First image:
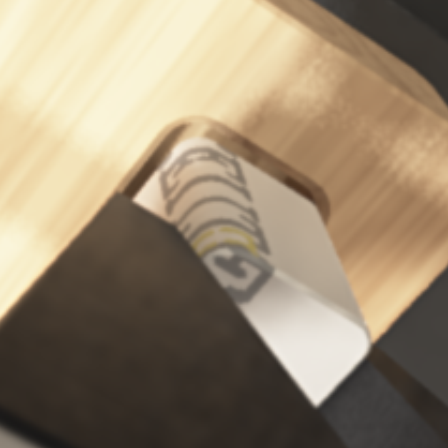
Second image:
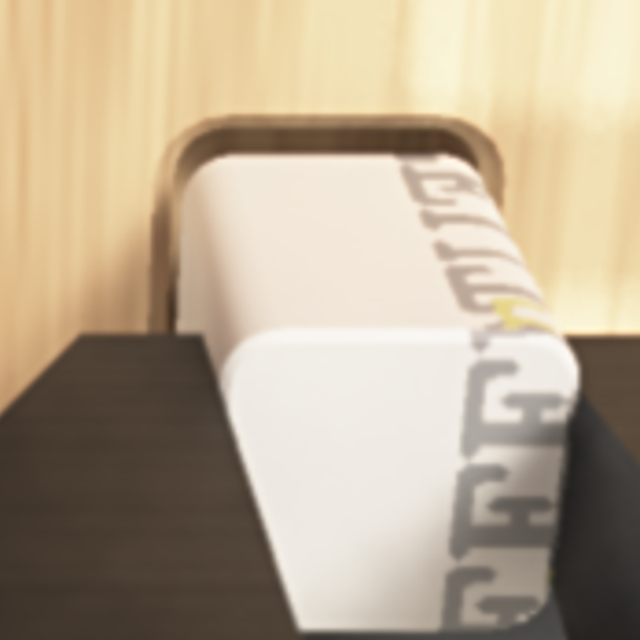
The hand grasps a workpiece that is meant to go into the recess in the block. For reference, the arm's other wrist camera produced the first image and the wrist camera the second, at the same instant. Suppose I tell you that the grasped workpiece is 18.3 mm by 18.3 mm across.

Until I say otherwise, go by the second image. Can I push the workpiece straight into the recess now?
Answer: Yes. It's lined up and straight, so push it straight in.
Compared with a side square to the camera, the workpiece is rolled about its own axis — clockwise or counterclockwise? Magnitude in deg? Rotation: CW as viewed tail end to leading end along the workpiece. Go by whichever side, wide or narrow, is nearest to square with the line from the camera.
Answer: 20 degrees clockwise
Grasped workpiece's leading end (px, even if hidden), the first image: (207, 234)
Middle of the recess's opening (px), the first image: (204, 228)
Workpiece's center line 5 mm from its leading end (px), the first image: (214, 258)
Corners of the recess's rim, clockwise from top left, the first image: (187, 115), (330, 206), (221, 331), (81, 249)
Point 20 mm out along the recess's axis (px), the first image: (231, 330)
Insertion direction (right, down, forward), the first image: [0.01, -0.46, 0.89]
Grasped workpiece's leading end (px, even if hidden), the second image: (325, 289)
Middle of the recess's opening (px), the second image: (322, 275)
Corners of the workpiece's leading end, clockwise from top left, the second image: (191, 160), (479, 160), (453, 411), (180, 411)
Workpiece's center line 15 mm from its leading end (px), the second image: (364, 408)
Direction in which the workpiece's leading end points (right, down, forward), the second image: [0.00, -0.41, 0.91]
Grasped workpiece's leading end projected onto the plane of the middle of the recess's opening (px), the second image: (322, 277)
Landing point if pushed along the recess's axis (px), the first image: (205, 227)
